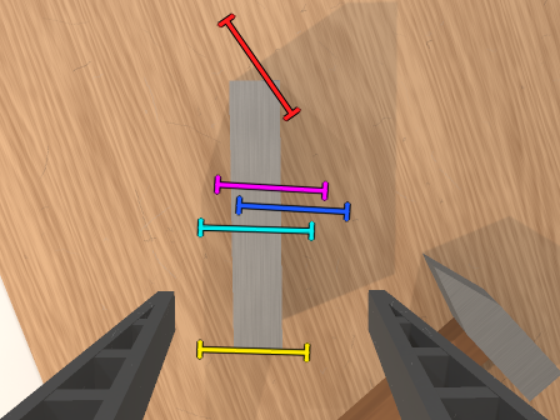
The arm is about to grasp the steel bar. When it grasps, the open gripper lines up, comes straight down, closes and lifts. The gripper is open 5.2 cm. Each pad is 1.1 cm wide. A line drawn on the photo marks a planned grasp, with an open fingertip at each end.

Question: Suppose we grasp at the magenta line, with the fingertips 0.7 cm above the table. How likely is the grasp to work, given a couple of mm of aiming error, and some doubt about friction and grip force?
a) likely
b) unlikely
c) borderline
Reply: a
